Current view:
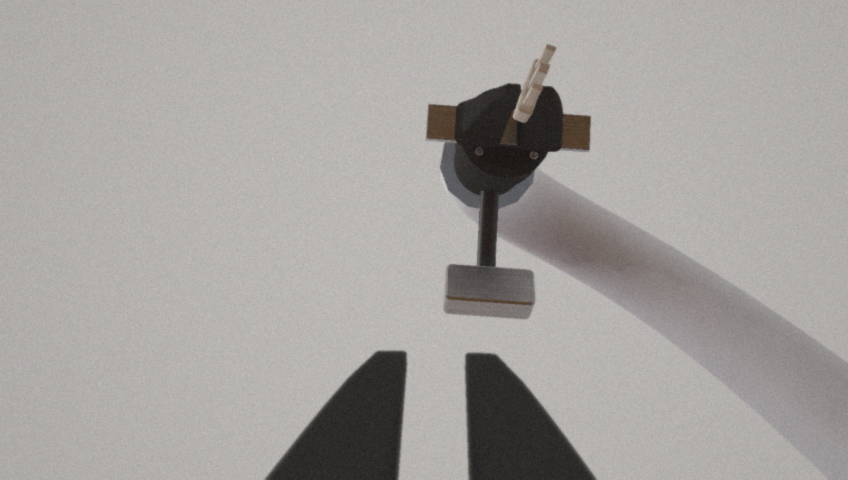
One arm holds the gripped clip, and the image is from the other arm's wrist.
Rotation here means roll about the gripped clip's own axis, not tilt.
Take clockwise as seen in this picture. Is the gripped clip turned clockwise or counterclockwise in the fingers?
clockwise
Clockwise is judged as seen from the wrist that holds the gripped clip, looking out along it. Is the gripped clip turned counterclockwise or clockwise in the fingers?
counterclockwise
